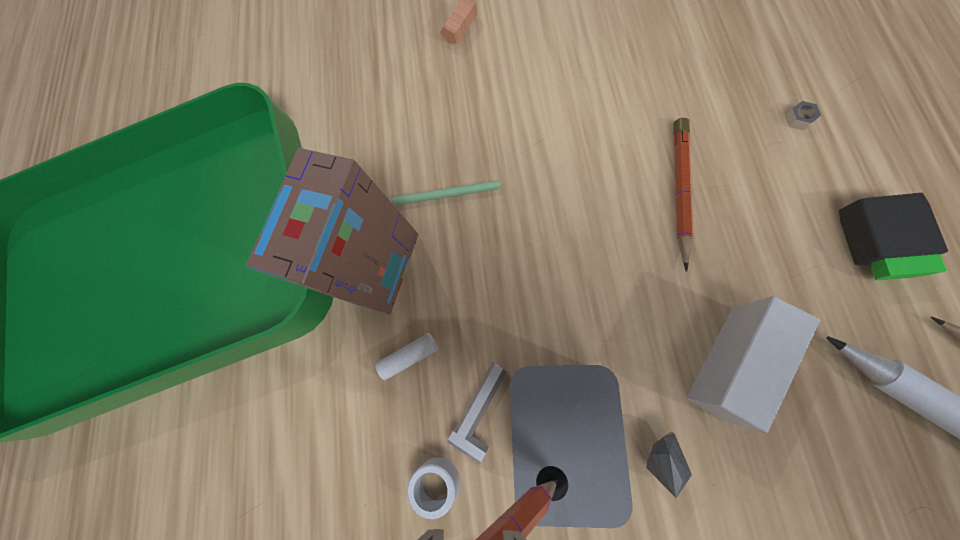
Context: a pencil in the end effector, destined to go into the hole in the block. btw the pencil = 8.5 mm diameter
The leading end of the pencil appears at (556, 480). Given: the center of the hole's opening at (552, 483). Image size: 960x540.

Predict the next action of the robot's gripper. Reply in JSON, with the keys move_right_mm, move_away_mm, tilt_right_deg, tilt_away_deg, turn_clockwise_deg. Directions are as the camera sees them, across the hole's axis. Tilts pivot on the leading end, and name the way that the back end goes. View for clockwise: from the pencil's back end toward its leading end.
{"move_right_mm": -1.8, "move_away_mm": 1.6, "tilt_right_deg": 21, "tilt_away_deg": 0, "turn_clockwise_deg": 0}
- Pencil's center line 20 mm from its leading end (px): (538, 499)
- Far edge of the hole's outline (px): (555, 501)
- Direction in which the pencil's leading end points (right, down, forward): [0.48, 0.17, 0.86]
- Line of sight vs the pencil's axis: 25.3°
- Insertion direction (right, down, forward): [0.14, 0.25, 0.96]
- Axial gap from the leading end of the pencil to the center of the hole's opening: 3 mm
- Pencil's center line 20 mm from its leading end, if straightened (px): (560, 498)
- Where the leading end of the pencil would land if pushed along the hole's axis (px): (555, 478)
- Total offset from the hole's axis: 2 mm
